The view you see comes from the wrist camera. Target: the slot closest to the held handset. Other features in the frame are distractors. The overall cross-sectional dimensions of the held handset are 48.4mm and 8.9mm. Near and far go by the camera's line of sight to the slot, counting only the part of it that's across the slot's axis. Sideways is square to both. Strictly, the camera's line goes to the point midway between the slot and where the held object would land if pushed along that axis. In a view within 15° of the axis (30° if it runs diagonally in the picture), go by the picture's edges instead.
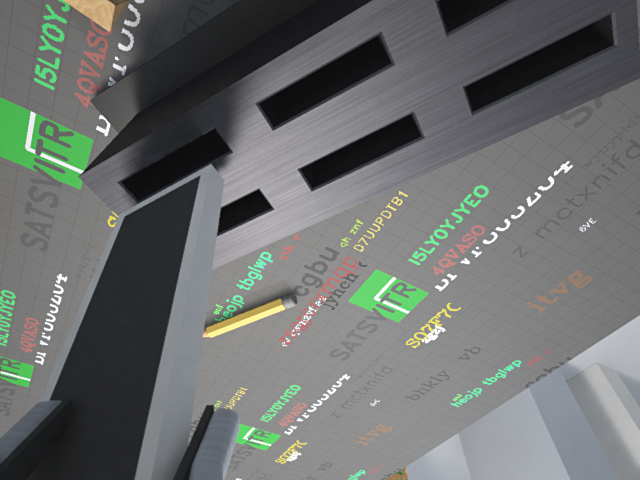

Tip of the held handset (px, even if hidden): (171,196)
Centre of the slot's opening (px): (173,167)
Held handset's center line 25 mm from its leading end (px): (159,235)
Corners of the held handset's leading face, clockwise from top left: (121,213), (210,164), (222,179), (135,225)
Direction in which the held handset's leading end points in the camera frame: [-0.09, -0.67, 0.74]
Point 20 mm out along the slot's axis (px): (159,192)
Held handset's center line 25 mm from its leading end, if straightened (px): (152,231)
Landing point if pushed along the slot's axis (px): (175,189)
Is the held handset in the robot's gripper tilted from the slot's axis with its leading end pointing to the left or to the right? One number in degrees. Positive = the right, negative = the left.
-7
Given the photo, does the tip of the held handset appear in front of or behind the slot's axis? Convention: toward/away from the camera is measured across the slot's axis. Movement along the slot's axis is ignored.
Behind
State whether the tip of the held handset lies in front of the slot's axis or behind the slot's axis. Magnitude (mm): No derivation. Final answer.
9.5 mm behind
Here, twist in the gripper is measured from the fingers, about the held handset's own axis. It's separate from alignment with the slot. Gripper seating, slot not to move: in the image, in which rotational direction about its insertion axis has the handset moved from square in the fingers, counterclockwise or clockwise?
Counterclockwise
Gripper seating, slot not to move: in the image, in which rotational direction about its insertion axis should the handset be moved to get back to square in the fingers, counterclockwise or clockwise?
Clockwise
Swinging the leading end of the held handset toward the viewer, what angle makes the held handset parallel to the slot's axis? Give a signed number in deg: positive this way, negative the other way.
-1
